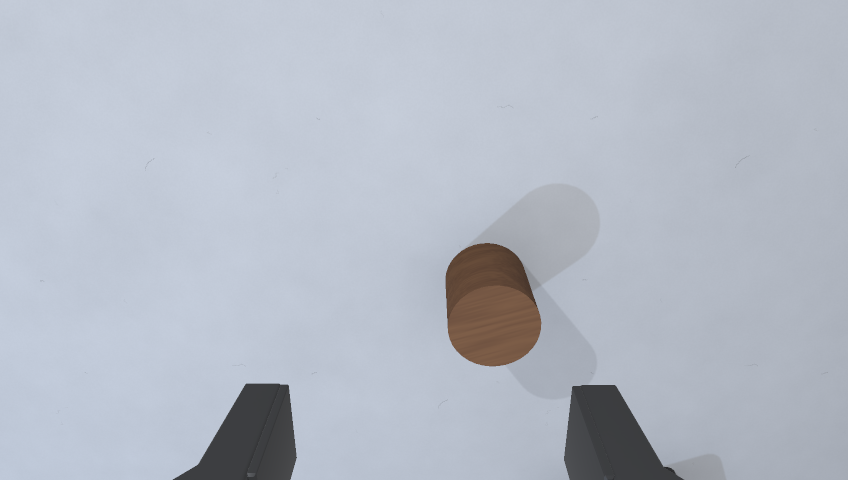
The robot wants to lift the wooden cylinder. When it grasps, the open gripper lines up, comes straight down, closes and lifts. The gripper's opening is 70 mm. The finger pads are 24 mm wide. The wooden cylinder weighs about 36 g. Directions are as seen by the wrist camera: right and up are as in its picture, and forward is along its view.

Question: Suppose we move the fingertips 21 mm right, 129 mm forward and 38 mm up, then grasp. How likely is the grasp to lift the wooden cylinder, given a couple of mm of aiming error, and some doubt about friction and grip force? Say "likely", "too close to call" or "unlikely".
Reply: too close to call

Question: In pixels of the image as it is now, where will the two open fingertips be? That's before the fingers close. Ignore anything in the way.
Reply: (398, 257) and (545, 257)

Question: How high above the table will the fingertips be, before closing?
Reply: 13 mm

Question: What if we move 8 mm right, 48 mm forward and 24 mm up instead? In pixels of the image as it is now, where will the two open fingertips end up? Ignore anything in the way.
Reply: (348, 304) and (555, 305)

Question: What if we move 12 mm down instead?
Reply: (293, 470) and (567, 472)
